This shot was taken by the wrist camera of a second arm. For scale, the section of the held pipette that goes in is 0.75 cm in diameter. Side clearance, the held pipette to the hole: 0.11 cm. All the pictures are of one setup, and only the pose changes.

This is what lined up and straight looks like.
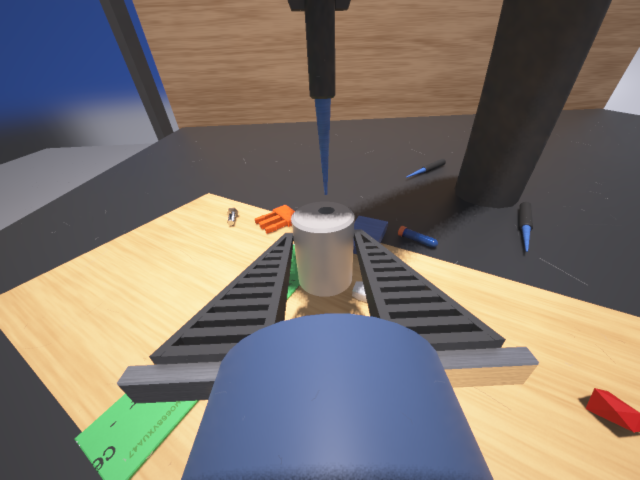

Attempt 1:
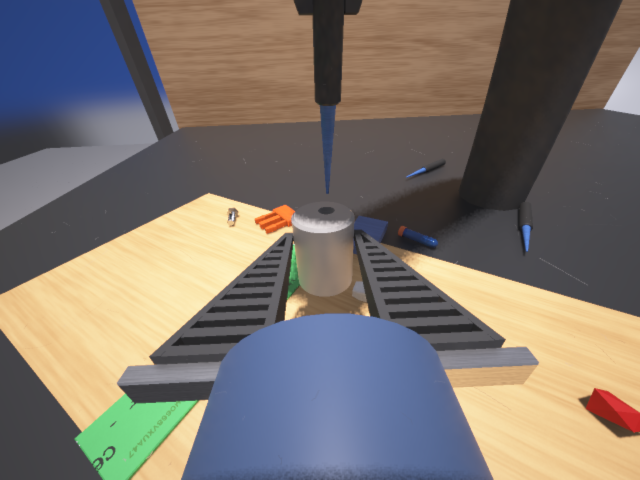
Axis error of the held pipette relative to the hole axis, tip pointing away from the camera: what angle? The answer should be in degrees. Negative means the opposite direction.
+8.5

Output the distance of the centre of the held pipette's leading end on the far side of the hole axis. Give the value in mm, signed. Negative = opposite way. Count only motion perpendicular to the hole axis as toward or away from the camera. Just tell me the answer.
+4.9

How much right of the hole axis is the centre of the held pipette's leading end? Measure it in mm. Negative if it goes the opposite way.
+0.9

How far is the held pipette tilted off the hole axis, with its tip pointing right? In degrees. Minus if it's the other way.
-1.7
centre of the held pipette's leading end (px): (327, 193)
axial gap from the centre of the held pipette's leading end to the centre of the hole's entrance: 8.4 mm

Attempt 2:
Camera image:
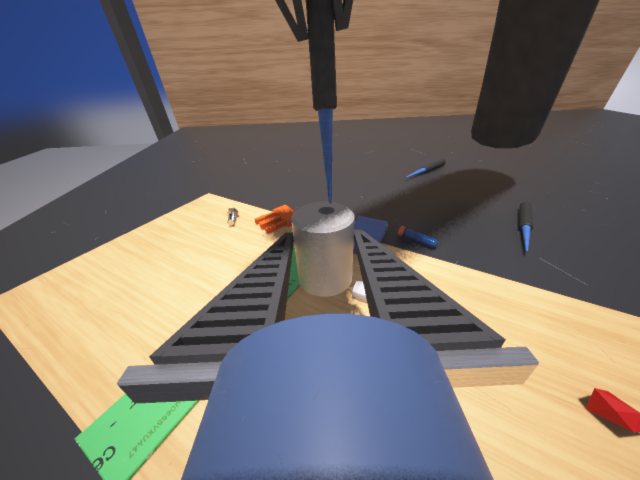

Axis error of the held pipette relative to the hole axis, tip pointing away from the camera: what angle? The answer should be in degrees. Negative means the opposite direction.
-11.6

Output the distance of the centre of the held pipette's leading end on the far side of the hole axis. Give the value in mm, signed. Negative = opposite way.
-1.6

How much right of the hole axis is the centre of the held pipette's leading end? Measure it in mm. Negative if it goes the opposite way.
+2.3

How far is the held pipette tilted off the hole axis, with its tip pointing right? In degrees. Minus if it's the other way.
+1.6
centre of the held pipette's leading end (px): (330, 203)
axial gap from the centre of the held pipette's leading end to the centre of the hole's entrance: 5.3 mm

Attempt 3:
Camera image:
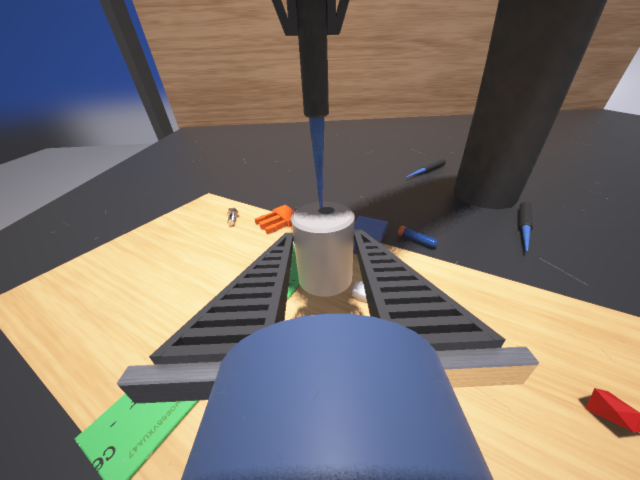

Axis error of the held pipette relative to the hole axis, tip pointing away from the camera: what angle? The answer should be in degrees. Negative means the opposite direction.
-0.9

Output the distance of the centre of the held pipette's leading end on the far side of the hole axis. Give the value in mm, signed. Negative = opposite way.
-0.8

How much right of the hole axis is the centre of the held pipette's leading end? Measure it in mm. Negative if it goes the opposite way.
-3.1

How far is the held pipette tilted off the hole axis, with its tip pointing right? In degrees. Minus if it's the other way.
+0.1
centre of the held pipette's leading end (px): (321, 207)
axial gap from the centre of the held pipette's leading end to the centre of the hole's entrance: 2.6 mm

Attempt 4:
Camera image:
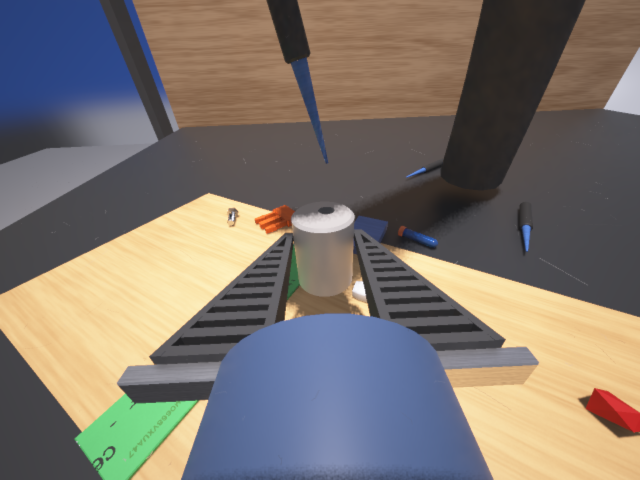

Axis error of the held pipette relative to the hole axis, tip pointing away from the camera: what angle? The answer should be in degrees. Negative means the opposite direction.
+1.4

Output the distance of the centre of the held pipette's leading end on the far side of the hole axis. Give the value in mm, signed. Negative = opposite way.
+6.0

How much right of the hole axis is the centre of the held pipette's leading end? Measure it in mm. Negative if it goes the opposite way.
+1.2

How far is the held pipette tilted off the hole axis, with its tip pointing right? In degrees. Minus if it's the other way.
+13.9
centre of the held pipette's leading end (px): (327, 163)
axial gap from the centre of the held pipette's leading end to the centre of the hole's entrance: 25.5 mm

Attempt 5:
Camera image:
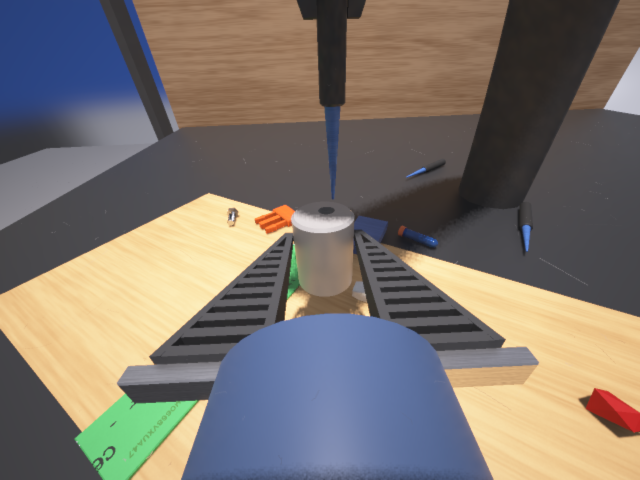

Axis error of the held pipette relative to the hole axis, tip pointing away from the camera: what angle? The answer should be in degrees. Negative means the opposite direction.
+2.1

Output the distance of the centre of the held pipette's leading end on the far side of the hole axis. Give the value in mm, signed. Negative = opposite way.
+0.5

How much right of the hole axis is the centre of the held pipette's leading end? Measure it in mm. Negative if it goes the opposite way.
+4.0

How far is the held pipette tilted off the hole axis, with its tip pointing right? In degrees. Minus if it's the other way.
-0.4
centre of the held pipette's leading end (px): (333, 198)
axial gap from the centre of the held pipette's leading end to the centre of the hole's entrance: 7.0 mm

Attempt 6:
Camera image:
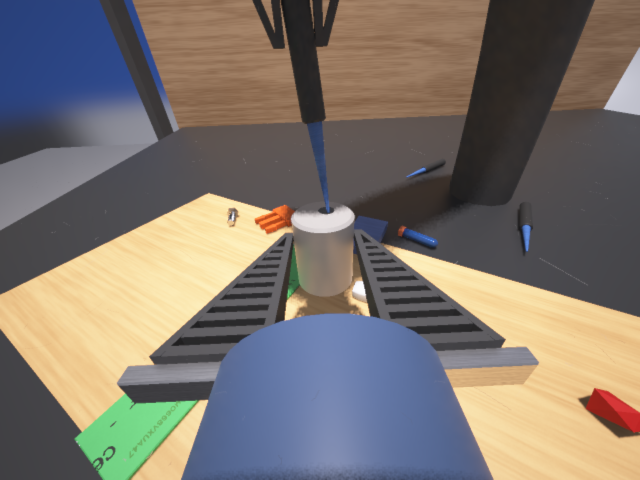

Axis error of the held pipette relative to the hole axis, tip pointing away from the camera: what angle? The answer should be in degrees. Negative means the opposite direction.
-6.7

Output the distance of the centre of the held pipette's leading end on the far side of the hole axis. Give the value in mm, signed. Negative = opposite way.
-2.7

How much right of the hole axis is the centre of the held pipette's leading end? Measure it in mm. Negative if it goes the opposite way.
+1.1

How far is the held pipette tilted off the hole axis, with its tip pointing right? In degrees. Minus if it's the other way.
+6.8
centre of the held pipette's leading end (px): (328, 212)
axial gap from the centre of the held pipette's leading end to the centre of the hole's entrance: 0.3 mm

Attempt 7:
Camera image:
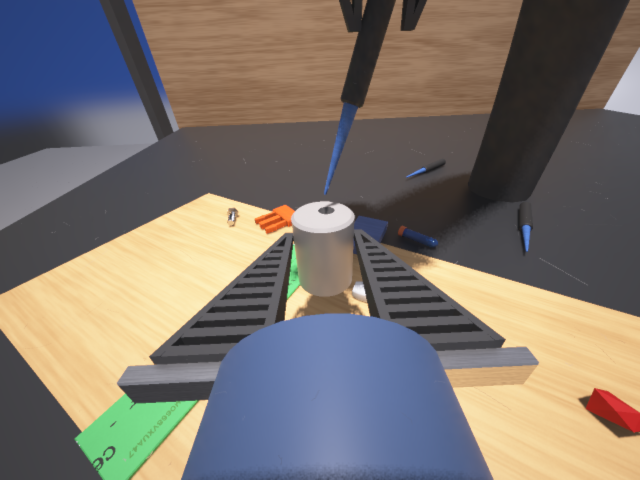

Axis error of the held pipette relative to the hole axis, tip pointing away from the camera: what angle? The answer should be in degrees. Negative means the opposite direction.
-6.9

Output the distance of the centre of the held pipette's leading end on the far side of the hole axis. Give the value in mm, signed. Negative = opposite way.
+3.5

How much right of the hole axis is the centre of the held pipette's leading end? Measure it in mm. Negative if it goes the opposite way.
-0.5

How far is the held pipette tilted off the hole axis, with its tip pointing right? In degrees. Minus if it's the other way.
-17.9
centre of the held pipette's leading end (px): (325, 194)
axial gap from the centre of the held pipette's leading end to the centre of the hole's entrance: 8.6 mm
